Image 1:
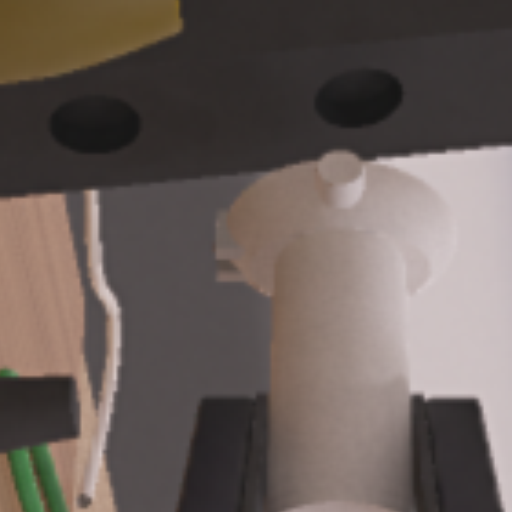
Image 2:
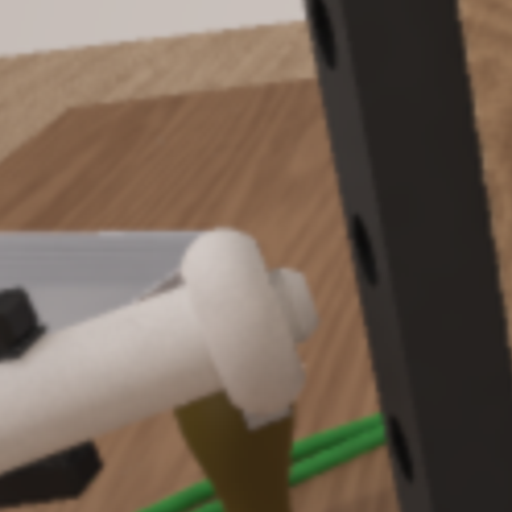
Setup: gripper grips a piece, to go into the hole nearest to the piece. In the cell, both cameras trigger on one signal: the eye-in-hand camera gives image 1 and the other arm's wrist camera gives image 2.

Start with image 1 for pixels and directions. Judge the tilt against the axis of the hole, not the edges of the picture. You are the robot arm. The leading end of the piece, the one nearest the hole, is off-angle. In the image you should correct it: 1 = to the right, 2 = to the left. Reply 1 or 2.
2
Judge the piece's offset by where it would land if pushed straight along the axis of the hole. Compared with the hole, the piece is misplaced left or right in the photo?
Left
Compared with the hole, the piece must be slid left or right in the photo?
Right
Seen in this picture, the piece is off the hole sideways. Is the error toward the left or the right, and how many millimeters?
Toward the left, 5.4 mm
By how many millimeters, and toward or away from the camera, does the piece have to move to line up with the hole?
3.7 mm toward the camera.
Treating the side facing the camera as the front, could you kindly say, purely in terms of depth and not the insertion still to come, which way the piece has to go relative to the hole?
Toward the front
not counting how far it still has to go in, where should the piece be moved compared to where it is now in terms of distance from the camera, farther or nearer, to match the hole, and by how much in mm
nearer, 3.7 mm
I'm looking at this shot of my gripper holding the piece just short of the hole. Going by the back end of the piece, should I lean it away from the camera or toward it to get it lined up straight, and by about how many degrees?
Away from the camera, 7°
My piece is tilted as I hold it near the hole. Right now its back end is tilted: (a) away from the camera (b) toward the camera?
b
